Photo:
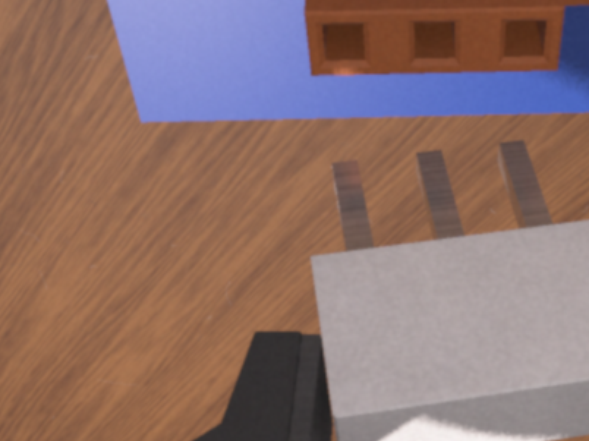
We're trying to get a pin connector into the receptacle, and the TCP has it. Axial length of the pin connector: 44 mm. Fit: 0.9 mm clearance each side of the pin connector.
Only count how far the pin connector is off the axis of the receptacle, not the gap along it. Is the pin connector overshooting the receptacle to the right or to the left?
left
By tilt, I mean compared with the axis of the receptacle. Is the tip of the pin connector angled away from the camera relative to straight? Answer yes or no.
no
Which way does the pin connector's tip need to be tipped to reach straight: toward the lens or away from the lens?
Away from the lens, by 5°.
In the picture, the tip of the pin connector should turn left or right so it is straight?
right
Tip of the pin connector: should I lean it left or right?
Right.
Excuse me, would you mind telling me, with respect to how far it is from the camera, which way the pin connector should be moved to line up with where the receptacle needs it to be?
Nearer the camera
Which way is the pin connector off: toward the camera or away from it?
Away from the camera, 16.7 mm.
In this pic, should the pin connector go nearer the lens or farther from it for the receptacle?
Nearer
